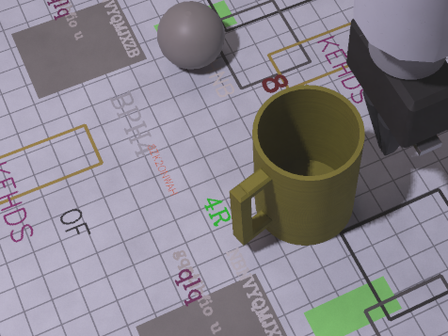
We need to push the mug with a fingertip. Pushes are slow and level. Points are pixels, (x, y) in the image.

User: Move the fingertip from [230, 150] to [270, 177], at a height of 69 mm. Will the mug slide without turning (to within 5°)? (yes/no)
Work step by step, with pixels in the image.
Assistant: In the image, it goes mostly right.
The center of mass is at [299, 177]. Projected to the push's height, it's at [300, 161].
The push's line passes below the center of mass.
Pushing right, below the center of mass, turns it counterclockwise.
Answer: no
